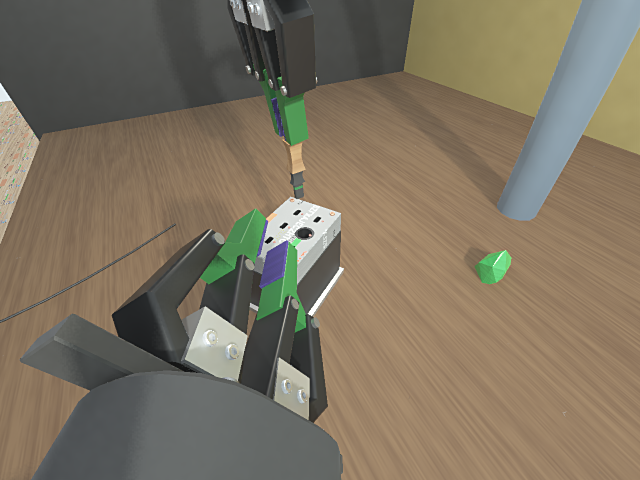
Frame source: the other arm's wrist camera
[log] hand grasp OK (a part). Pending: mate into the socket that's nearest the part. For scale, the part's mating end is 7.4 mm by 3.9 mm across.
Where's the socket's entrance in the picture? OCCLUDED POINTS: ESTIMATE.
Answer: (297, 212)
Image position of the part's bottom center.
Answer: (299, 197)
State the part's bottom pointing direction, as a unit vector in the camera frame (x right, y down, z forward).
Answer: [0.06, 0.75, 0.66]
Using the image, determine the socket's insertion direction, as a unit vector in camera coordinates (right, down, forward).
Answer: [0.02, 0.74, 0.68]
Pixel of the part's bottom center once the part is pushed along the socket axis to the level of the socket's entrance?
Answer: (300, 213)
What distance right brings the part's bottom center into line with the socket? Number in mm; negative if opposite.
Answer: -3
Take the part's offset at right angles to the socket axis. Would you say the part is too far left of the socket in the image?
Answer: No
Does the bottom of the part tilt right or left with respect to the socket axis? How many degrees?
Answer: right, 2 deg
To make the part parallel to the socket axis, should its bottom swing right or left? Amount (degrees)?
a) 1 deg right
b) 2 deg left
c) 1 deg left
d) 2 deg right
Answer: b
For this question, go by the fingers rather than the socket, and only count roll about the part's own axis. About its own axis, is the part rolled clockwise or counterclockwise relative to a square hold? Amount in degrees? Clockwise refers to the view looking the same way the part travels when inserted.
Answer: Hard to tell from this view: probably between 19 deg clockwise and 25 deg counterclockwise. I'd look again from closer, or from another side.
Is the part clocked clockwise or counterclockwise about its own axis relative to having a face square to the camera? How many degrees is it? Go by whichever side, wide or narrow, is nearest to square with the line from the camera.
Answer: Unclear from this view: probably between 9 deg counterclockwise and 52 deg counterclockwise. I'd look again from closer, or from another side.
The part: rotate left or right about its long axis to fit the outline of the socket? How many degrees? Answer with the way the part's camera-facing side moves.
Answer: Can't tell exactly from this view: probably between 10 deg left and 33 deg right. I'd look again from closer, or from another side.
